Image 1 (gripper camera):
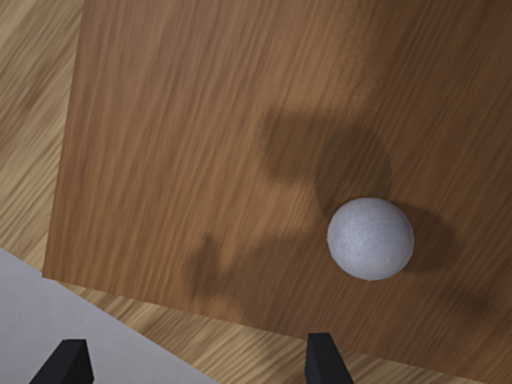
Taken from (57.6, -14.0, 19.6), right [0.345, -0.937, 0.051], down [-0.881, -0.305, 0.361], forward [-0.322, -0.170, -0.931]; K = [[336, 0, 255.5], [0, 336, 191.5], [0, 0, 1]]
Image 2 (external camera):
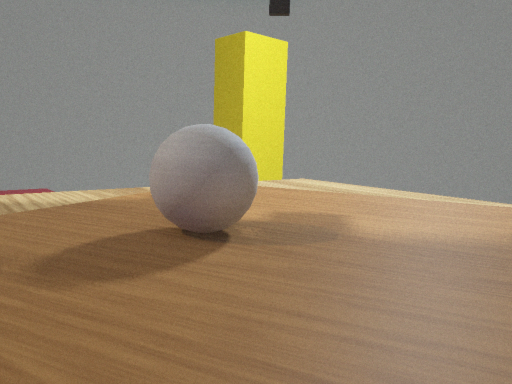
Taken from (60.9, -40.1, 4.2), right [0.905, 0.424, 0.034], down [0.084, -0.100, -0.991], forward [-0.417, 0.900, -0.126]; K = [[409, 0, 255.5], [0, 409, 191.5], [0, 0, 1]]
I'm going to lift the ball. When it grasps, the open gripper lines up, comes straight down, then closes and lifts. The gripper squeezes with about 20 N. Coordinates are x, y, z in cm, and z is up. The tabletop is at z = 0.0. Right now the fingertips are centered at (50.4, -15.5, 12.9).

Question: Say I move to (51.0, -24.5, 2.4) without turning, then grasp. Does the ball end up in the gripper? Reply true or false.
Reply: true
